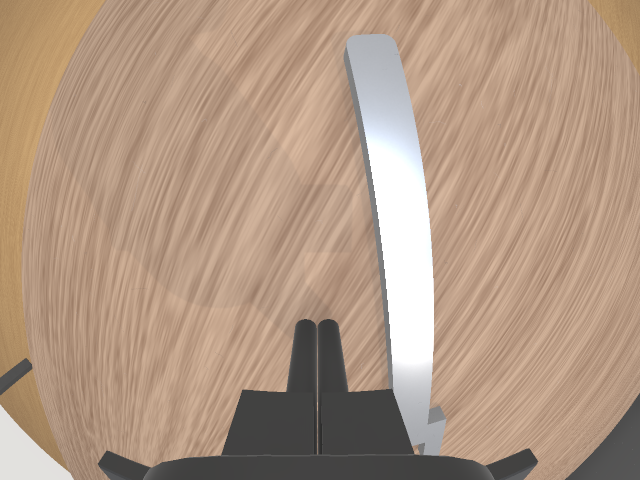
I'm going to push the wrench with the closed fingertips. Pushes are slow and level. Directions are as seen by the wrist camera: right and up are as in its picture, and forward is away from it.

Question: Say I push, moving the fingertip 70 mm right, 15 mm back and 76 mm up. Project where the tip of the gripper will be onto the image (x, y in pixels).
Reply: (472, 173)

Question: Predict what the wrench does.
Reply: It slides, and turns clockwise by about 20° (seen from above).
